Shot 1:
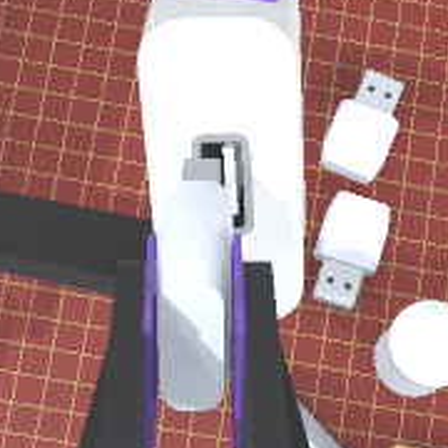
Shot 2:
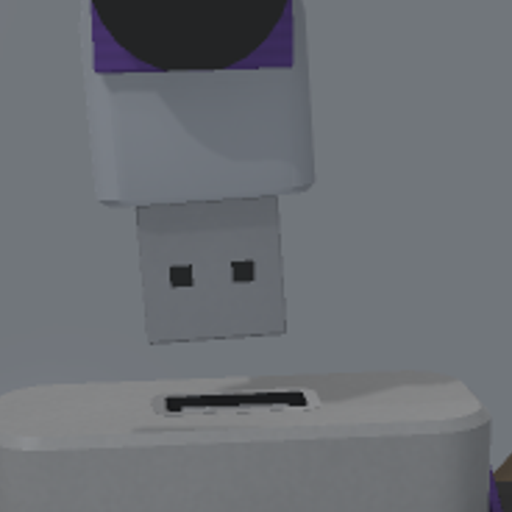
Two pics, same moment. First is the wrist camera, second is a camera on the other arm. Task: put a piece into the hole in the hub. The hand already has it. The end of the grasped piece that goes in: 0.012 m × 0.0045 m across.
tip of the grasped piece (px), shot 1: (202, 201)
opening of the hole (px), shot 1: (223, 185)
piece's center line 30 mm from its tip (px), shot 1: (192, 335)
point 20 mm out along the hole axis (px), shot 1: (212, 272)
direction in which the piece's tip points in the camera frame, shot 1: [0.04, -0.51, 0.86]
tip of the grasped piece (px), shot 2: (217, 335)
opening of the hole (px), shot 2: (235, 401)
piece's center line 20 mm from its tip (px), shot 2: (198, 100)
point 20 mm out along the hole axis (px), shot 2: (230, 177)
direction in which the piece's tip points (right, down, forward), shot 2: [0.07, 0.96, 0.27]
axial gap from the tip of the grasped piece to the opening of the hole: 6.7 mm
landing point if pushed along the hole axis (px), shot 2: (219, 408)
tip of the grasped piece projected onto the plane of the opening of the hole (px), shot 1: (205, 174)

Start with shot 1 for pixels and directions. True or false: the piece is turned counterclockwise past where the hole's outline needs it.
False

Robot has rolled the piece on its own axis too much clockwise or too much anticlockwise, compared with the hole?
clockwise

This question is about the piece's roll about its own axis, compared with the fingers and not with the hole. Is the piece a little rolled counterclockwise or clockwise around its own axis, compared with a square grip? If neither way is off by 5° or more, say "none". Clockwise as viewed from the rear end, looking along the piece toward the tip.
none

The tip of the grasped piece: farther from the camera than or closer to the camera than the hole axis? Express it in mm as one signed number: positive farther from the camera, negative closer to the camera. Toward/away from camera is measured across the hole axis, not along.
-1.3

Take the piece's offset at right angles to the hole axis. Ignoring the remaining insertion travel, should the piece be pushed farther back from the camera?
Yes.

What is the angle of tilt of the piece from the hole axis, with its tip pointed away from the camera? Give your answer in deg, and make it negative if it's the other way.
3

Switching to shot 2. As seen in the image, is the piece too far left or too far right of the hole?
Too far left
